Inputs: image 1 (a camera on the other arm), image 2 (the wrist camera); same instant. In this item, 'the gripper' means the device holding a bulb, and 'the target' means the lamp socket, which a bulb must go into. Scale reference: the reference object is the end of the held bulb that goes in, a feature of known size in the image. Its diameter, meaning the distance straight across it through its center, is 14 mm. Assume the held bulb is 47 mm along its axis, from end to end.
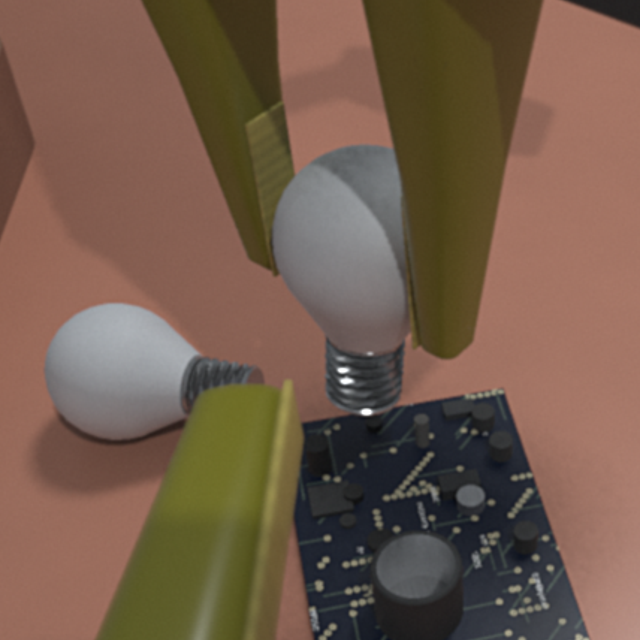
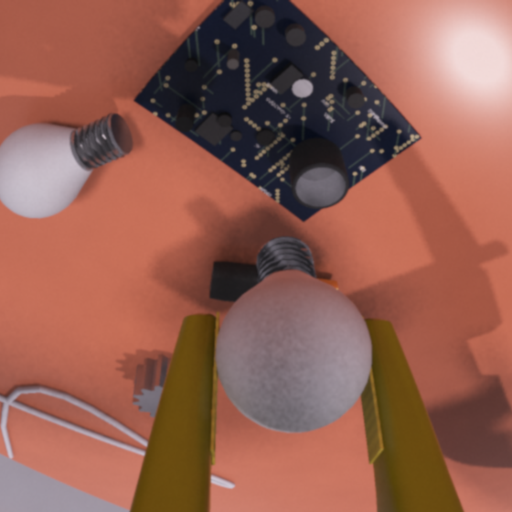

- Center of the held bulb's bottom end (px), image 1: (363, 393)
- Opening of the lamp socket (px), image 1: (416, 565)
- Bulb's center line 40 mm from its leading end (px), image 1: (369, 195)
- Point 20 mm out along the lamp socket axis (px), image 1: (410, 501)
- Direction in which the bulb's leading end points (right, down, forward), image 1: [-0.13, 0.77, 0.62]
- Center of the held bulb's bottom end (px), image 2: (284, 258)
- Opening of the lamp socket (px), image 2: (320, 187)
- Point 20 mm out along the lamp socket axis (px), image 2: (328, 231)
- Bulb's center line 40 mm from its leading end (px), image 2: (296, 386)
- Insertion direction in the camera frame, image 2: [-0.02, -0.81, 0.58]
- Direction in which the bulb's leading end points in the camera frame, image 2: [-0.02, -0.70, 0.71]
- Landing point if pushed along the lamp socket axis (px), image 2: (278, 172)
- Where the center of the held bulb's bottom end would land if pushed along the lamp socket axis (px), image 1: (378, 518)
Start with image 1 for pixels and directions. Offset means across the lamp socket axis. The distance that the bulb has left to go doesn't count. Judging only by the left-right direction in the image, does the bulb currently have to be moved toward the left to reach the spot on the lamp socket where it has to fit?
No
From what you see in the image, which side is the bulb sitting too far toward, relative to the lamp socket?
The left
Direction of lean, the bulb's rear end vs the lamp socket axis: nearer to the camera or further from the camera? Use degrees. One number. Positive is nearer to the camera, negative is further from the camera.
-8
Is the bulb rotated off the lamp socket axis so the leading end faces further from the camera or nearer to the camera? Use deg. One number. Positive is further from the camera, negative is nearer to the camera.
-8
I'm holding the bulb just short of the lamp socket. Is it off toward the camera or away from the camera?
It's off away from the camera.
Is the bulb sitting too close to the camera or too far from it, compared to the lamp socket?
Too far
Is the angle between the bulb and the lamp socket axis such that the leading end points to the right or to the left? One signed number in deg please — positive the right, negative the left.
-6
